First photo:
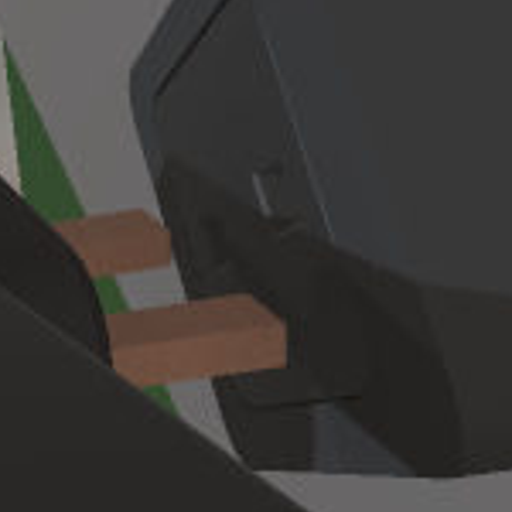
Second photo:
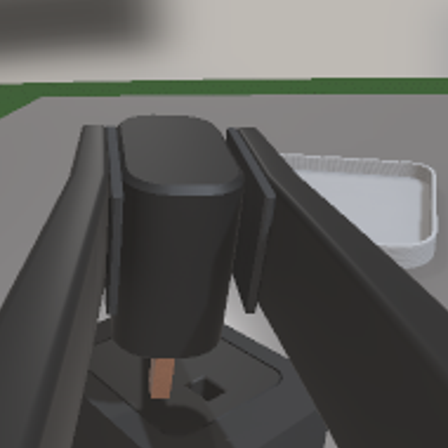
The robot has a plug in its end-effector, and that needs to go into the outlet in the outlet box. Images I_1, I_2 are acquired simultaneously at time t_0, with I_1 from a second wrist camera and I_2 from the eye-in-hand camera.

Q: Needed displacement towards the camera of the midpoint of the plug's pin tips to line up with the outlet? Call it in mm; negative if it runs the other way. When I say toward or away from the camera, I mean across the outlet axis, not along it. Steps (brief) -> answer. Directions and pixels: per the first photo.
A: The first photo: tip at (210, 277), outlet at (242, 220)
The second photo: tip at (154, 358), outlet at (176, 367)
Let g be the gap along the axis, d the offset away from the first photo's camera, and s the offset downward in the first photo
s ≈ 4.7 mm
In the first photo it looks 3.7 mm out along the axis: 0.97 g + 0.25 d = 3.7
In the second photo it looks -5.0 mm across the axis (right is positive): -0.54 d - 0.84 s = -5.0
Solving: g = 3.3 mm, d = 1.9 mm
=> +1.9
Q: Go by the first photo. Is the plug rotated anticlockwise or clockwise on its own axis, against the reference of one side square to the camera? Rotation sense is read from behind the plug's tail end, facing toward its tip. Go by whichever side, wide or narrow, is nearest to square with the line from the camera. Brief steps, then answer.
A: Across its tip, its midline runs from (210, 258) to (211, 297)
Square to the camera, that would run from (205, 256) to (215, 298)
So it's rolled about 27° clockwise
=> Clockwise
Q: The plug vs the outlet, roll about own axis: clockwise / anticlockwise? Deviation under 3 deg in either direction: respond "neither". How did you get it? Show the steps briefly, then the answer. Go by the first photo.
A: Across its tip, its midline runs from (210, 258) to (211, 297)
Matched to the outlet, that would run from (204, 257) to (216, 298)
So it's rolled about 32° clockwise
=> Clockwise
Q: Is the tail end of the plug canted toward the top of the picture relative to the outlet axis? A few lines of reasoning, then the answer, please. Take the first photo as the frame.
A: Tip at (210, 277)
10 mm back along its center line: (100, 295)
If it were straight, that would be at (97, 299)
The difference has a component of 3.5 px toward the top of the picture
At about 10.62 px/mm, that's 3.5 / 10.62 = 0.3 mm
Its tail end leans asin(0.3 / 10) = 2° that way, so its tip points toward the bottom of the picture
=> Yes
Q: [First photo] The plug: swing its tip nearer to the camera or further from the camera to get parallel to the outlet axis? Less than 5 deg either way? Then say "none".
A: Nearer
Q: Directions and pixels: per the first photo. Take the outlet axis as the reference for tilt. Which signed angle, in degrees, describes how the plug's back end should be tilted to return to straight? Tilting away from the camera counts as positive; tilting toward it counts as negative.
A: +8°
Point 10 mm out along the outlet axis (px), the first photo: (126, 242)
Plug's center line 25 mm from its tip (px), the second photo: (164, 271)
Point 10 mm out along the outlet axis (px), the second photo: (175, 332)
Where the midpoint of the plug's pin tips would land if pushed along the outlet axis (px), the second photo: (155, 370)
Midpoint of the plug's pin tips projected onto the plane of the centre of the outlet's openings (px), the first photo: (250, 270)
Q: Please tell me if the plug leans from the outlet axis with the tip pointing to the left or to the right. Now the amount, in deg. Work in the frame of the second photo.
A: 6 deg left
